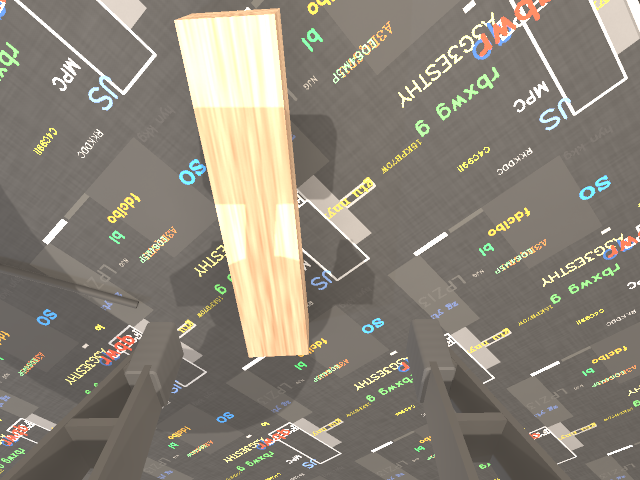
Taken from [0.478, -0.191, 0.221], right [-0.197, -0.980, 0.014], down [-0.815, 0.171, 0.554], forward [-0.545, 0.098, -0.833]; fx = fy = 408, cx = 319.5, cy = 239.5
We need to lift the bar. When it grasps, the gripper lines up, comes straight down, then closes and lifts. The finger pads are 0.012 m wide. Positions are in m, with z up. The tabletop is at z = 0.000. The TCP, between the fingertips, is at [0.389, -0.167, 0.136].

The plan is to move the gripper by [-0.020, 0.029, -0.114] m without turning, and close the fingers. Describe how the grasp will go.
It's held firmly, and lifts cleanly.

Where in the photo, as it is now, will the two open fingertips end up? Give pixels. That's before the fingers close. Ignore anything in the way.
[200, 217] and [320, 216]

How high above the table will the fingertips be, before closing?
0.022 m

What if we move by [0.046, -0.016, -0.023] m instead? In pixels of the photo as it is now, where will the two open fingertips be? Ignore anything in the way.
[193, 156] and [434, 154]

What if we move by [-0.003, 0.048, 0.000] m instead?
[38, 368] and [255, 365]

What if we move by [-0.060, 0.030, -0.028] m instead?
[185, 392] and [338, 390]

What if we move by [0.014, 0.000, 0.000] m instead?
[160, 303] and [403, 300]

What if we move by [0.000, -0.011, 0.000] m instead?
[214, 333] and [444, 330]

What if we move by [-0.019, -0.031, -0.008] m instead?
[296, 345] and [500, 342]
